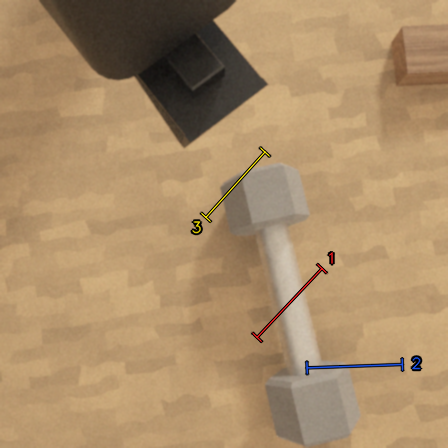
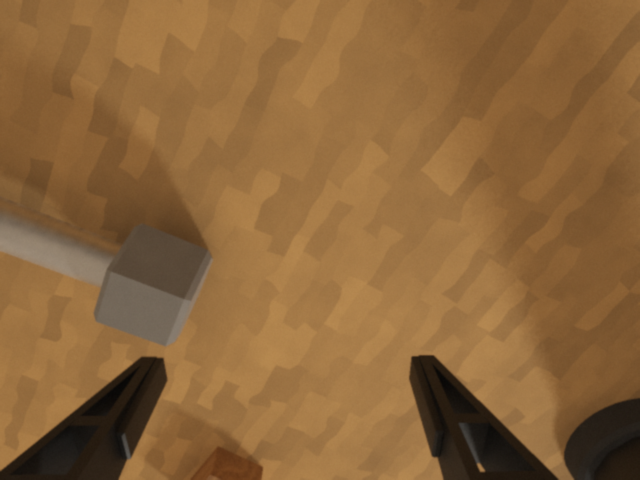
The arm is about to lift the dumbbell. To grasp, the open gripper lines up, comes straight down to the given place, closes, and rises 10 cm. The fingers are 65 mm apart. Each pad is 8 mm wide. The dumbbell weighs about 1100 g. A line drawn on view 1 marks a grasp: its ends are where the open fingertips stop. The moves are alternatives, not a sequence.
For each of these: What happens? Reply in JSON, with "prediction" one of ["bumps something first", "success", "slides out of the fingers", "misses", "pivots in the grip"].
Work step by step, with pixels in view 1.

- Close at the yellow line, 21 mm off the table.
Open fingertips: (205, 217) and (264, 152)
Way in: clear.
The fingers overlap it by 29 mm from their tips.
They meet a corner or a slope.
That's too steep for friction to hold.
Answer: {"prediction": "slides out of the fingers"}

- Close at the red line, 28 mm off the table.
Open fingertips: (257, 337) and (321, 268)
Way in: clear.
The fingers overlap it by 9 mm from their tips.
They meet a corner or a slope.
That's too steep for friction to hold.
Answer: {"prediction": "slides out of the fingers"}
